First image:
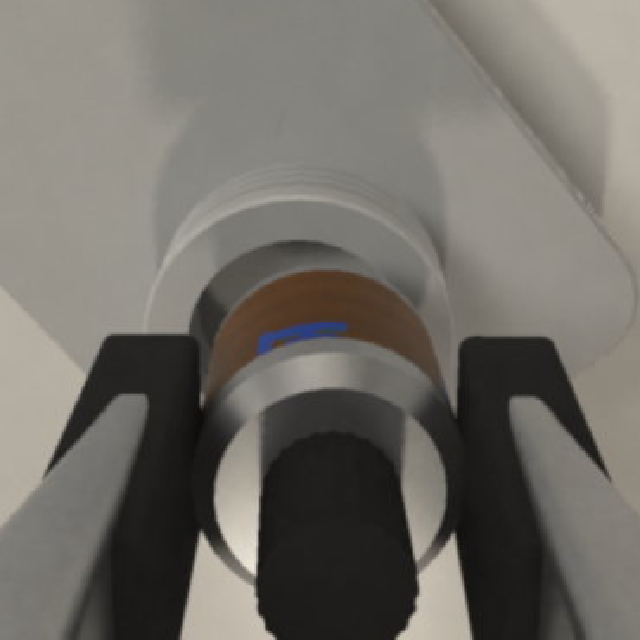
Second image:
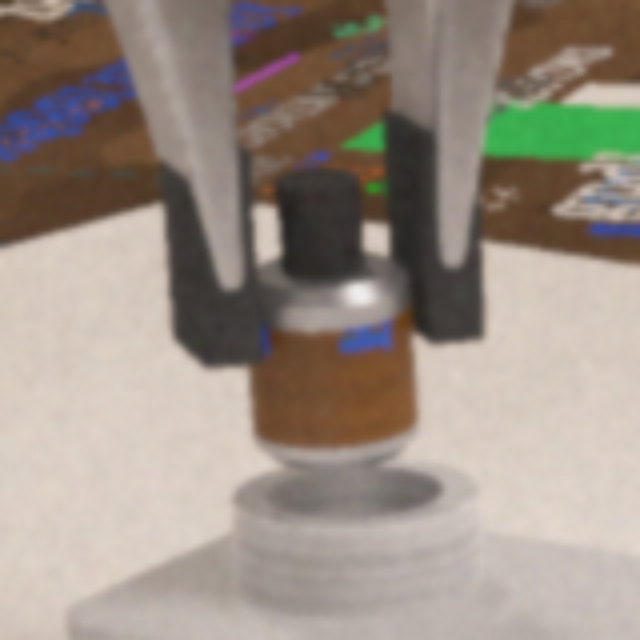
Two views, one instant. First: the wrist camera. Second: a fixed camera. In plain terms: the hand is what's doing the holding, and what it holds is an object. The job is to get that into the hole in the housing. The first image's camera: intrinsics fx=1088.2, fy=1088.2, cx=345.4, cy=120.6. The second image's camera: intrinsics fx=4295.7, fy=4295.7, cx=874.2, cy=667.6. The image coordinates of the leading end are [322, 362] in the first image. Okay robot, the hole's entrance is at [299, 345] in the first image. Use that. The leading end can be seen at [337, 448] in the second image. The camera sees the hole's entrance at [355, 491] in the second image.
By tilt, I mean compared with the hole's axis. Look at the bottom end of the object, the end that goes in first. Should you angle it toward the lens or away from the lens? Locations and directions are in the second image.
toward
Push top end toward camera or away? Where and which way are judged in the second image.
away
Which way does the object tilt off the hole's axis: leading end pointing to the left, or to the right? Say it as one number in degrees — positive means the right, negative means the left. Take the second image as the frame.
1
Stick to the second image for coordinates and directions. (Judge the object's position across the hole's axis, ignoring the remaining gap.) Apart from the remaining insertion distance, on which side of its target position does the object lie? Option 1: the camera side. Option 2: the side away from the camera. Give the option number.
1
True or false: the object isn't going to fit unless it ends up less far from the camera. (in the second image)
False
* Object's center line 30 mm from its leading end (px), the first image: [333, 533]
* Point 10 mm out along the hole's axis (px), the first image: [296, 391]
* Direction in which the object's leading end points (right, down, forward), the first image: [-0.05, -0.20, 0.98]
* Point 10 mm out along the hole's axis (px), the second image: [351, 419]
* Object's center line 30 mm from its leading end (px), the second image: [320, 230]
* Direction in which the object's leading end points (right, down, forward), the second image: [0.03, 0.92, 0.38]
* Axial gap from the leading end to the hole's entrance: 7 mm
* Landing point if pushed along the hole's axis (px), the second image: [340, 497]
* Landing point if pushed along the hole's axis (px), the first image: [322, 332]
